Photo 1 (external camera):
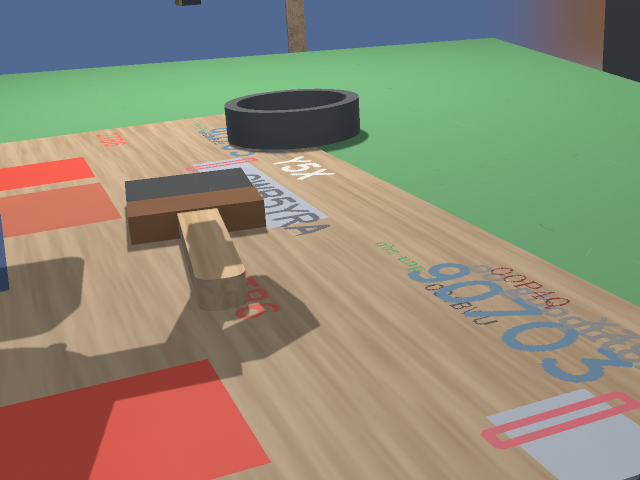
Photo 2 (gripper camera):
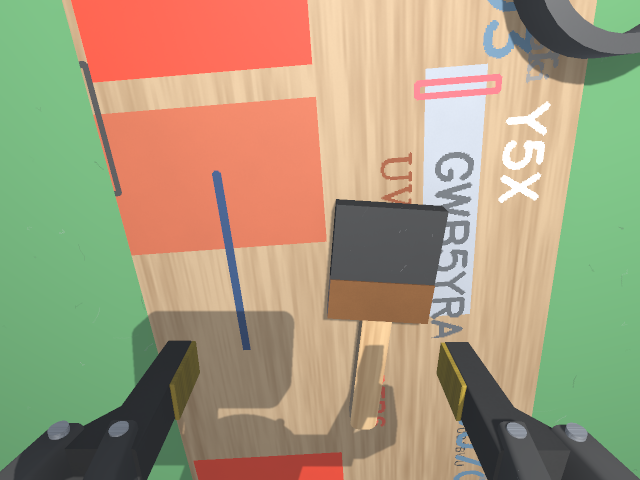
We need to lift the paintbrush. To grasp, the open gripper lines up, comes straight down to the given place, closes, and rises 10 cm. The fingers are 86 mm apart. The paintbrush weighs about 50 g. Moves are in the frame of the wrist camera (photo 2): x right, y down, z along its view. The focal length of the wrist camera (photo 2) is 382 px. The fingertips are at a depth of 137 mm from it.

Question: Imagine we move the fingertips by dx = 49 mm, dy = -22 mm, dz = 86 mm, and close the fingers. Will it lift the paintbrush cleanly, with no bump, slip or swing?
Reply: No.

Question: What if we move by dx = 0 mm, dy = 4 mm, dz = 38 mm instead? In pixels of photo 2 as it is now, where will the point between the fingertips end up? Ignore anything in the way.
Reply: [319, 341]

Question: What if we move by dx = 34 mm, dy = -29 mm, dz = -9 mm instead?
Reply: [420, 278]

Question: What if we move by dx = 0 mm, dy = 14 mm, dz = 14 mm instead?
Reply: [318, 382]

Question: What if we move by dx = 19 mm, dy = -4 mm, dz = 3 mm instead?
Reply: [371, 345]
